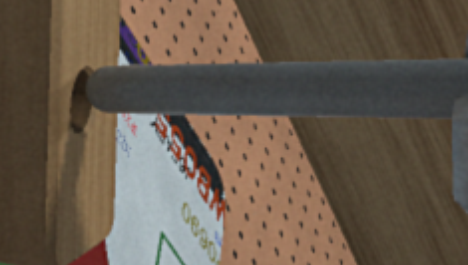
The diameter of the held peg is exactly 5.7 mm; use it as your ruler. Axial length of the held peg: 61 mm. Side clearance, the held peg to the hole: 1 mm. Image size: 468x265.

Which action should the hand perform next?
Tilt the held peg's back end 5 degrees down in the image and 16 degrees away from the camera, pivoting on its tip. Move the held peg 1.6 mm down in the image. Then slide it straight in.
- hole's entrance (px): (84, 102)
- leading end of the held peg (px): (90, 89)
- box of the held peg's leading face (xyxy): [84, 78, 97, 100]
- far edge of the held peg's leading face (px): (97, 90)
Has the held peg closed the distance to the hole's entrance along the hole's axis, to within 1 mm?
yes
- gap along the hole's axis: 0.8 mm
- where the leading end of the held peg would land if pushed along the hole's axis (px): (84, 88)
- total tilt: 17 degrees
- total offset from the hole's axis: 1.7 mm
